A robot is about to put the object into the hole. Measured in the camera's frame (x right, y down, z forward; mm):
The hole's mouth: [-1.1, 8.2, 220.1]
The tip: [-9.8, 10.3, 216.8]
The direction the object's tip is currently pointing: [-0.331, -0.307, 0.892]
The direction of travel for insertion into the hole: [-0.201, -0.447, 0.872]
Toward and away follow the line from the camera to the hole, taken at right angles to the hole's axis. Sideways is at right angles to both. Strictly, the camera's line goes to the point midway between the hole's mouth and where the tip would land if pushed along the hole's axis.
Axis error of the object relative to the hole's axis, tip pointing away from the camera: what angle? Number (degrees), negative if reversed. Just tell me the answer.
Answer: 5

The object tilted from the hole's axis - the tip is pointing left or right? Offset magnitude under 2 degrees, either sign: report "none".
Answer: left

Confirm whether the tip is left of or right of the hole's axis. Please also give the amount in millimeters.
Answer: 9 mm left
